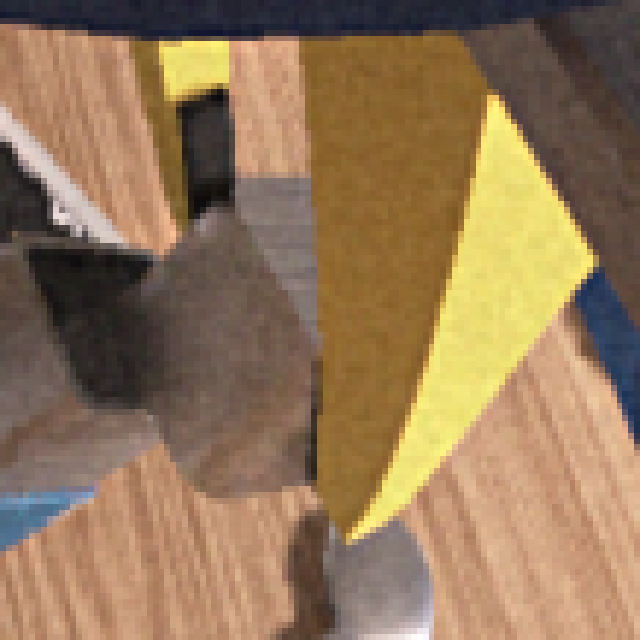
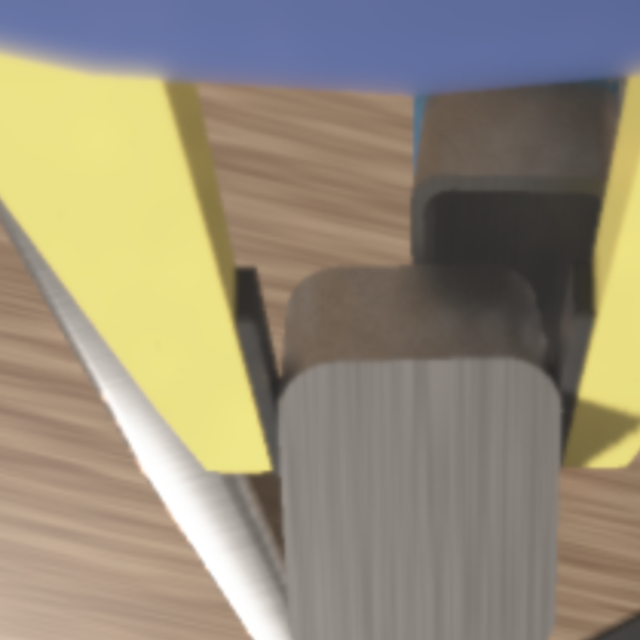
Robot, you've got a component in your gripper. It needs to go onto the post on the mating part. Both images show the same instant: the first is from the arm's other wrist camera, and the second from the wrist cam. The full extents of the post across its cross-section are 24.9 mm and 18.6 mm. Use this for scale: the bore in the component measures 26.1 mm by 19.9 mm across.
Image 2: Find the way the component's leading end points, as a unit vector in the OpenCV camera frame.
[-0.02, -0.46, 0.89]

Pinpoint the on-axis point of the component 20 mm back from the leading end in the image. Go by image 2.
(420,518)

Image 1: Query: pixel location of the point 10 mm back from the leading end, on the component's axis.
(303,334)

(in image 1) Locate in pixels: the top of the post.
(122,323)

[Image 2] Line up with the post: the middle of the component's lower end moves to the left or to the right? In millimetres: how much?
Right, 8 mm

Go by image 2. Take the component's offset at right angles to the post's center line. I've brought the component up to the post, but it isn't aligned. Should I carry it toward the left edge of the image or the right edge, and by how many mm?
The right edge, 8 mm

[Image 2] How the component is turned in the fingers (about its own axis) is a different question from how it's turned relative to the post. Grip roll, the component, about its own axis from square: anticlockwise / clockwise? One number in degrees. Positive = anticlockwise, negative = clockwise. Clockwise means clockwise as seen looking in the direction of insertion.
0

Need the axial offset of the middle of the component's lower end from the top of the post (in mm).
3 mm

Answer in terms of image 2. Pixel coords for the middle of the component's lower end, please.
(413,410)

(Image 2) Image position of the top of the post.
(515,299)

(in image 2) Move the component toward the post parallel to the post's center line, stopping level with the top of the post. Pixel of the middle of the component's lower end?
(415,390)

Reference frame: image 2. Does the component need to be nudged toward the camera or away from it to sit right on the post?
Toward it

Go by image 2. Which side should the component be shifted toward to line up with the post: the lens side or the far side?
the lens side

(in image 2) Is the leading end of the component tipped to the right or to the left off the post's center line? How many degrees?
Left, 5 degrees

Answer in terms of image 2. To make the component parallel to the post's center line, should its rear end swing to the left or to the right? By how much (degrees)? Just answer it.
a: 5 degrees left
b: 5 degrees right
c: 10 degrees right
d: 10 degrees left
a

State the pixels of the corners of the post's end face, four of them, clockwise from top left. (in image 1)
(4,230), (159,248), (229,408), (79,411)

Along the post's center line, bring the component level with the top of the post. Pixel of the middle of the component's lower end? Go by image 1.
(216,406)

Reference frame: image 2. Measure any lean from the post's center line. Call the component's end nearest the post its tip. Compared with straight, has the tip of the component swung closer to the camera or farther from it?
farther

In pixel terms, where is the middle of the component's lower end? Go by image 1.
(240,391)

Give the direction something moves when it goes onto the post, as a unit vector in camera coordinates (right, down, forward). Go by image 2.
[0.08, -0.59, 0.80]
